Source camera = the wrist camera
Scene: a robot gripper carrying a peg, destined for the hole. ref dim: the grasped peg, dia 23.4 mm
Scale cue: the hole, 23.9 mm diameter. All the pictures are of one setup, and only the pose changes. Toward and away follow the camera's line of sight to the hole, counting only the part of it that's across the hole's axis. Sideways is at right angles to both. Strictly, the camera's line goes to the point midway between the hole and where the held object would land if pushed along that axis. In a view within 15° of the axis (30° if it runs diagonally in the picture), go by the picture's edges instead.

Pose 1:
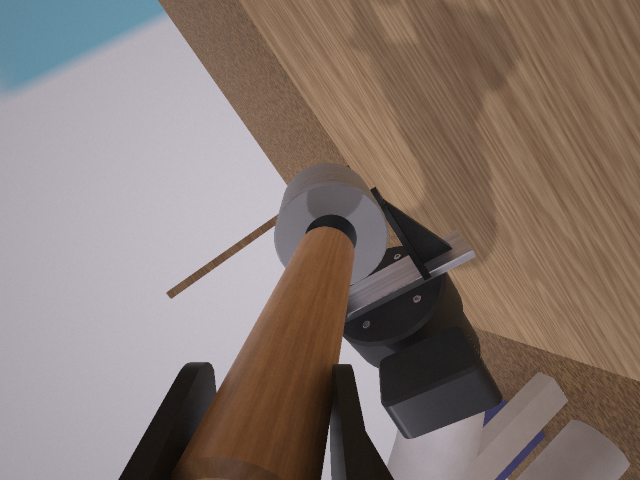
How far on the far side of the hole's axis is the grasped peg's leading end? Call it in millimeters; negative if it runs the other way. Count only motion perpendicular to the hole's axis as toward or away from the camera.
-0.6
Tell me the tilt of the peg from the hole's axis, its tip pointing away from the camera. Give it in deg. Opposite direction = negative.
+2
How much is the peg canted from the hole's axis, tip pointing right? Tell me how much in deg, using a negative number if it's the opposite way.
+10
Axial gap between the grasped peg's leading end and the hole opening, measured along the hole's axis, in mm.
14.1 mm

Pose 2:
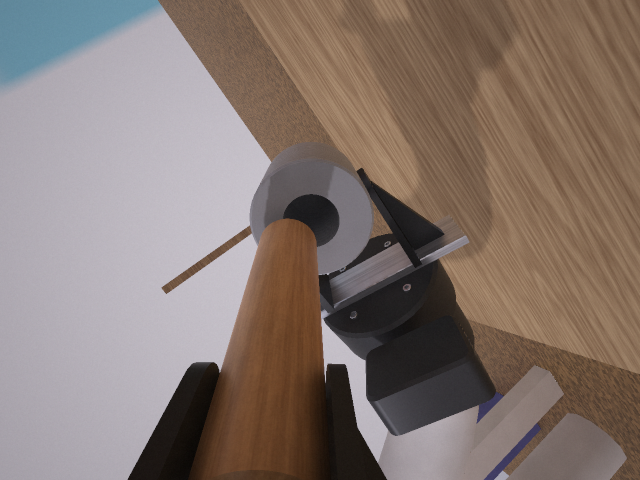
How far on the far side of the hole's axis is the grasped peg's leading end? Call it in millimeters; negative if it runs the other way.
+8.6
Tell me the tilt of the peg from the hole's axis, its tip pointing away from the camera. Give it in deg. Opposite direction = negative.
-1
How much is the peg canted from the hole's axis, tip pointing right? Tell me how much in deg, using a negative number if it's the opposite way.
0
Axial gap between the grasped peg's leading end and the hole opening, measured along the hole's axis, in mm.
4.6 mm

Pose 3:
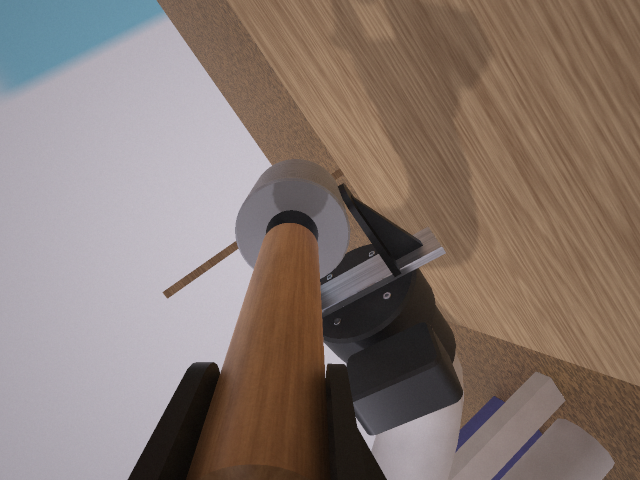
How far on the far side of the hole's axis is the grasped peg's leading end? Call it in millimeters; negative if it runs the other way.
+0.1
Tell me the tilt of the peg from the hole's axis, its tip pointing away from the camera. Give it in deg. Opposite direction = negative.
0
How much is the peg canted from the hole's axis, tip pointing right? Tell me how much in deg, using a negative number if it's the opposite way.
0
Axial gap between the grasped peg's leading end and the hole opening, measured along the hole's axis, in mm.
13.6 mm

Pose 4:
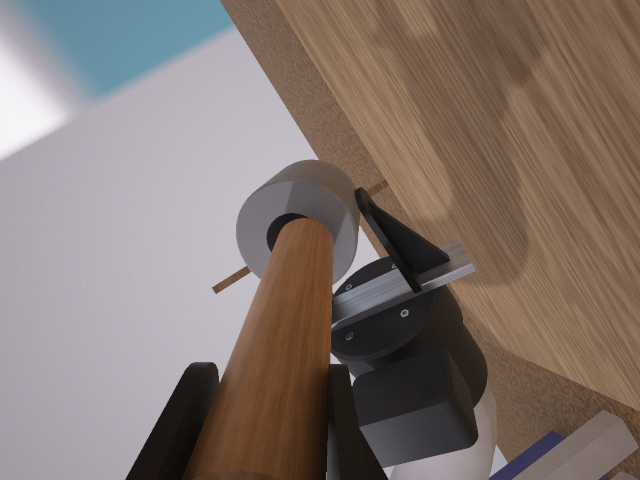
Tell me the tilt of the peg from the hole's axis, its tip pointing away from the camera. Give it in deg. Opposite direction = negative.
0
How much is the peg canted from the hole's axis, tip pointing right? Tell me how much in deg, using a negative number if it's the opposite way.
-5
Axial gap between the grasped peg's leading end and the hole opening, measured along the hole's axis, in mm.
1.6 mm

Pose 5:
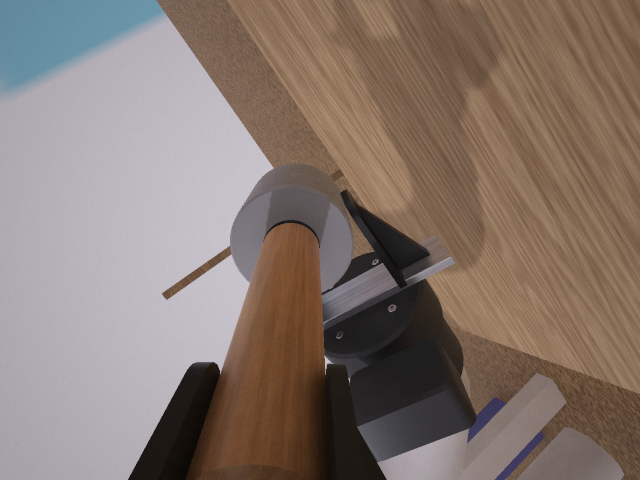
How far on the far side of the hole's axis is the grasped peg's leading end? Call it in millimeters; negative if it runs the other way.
0.0
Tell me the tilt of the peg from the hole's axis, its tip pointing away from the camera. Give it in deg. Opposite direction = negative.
0
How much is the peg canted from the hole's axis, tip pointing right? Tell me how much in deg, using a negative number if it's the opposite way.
0
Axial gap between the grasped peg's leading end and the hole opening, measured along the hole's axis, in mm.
1.0 mm

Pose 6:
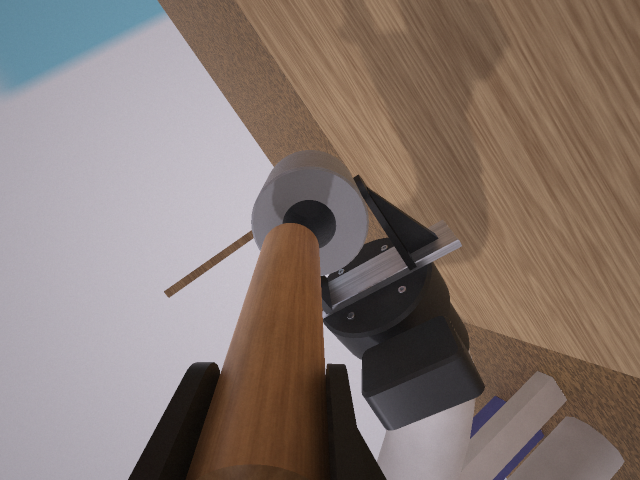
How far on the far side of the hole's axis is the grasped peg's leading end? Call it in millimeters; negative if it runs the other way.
+6.0
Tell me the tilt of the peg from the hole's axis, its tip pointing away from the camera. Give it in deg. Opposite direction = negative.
0
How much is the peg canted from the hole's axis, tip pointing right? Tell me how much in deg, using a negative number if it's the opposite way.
0
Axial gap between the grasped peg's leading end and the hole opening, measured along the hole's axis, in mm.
11.9 mm

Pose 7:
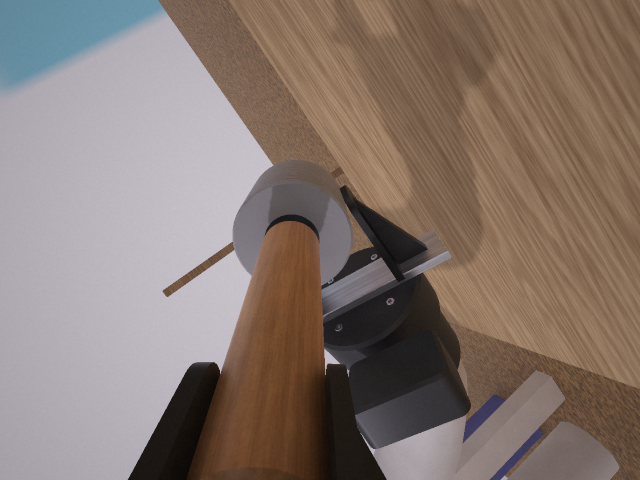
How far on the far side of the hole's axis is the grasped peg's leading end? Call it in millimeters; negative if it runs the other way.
-0.2
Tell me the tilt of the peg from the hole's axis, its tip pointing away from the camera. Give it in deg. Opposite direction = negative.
0
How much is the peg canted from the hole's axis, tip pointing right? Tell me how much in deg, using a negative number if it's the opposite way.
0
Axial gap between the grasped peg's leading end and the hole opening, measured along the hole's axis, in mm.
6.0 mm
